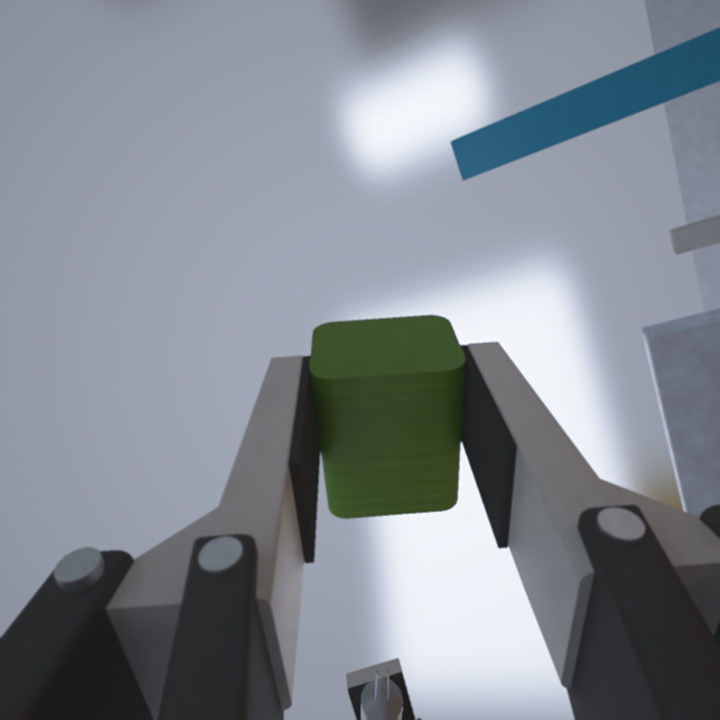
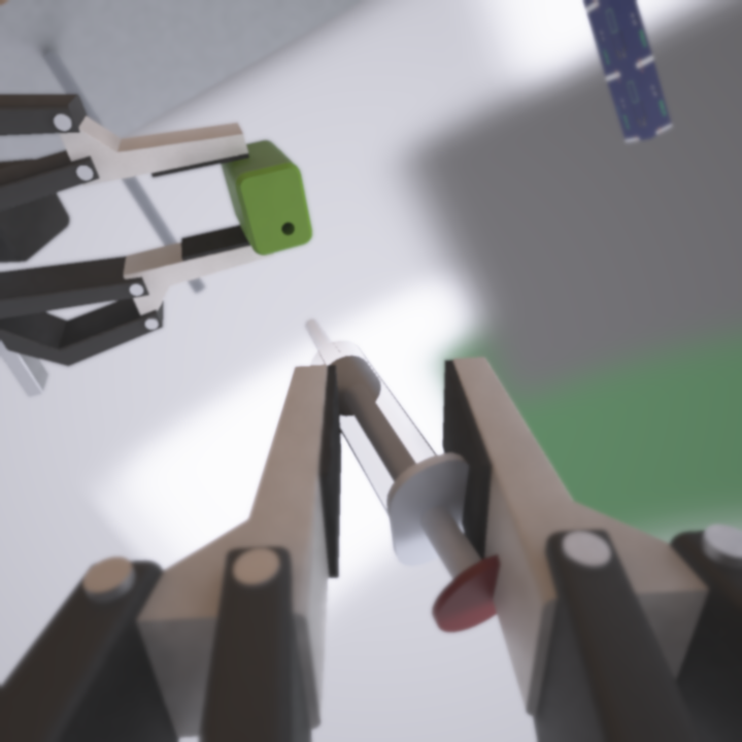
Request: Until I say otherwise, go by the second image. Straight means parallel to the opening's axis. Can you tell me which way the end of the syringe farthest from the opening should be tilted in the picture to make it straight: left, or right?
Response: Left
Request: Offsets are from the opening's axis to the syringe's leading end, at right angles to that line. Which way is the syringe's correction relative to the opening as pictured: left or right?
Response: Right
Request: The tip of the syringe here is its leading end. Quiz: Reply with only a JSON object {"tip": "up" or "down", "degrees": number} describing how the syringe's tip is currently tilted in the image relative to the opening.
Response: {"tip": "up", "degrees": 3}
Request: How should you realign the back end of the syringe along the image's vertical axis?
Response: Tilt it up
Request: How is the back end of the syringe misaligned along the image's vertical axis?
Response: Tilted down
